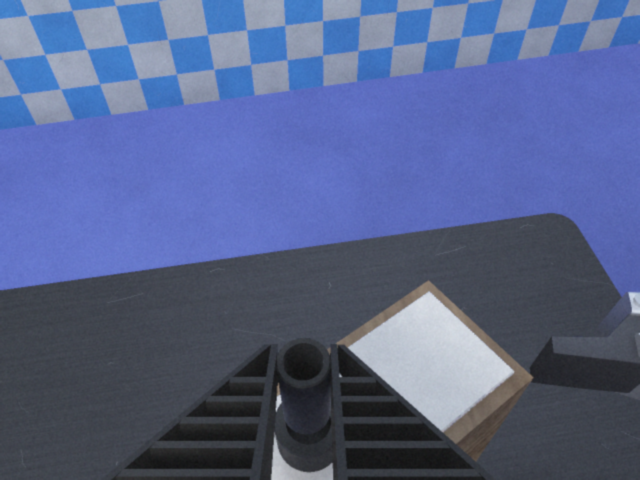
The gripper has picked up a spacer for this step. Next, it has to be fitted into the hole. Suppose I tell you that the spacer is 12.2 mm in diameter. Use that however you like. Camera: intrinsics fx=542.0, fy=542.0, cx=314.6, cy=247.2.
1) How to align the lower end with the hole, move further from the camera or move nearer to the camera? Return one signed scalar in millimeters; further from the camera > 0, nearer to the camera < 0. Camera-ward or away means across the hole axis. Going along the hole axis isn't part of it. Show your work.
Lower end at (306, 410), hole at (308, 421)
Gap along the axis ≈ 11.9 mm
Pushed straight in, it lands at (307, 427)
Its miss has a component of 5.9 px nearer to the camera
Scale that way ≈ 3.53 px/mm
Offset = 5.9 / 3.53 = 1.7 mm
So: 1.7
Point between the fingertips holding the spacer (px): (304, 356)
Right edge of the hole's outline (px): (330, 419)
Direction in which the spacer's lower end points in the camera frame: [0.02, 0.62, 0.78]
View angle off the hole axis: 21°
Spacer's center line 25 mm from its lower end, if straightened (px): (303, 367)
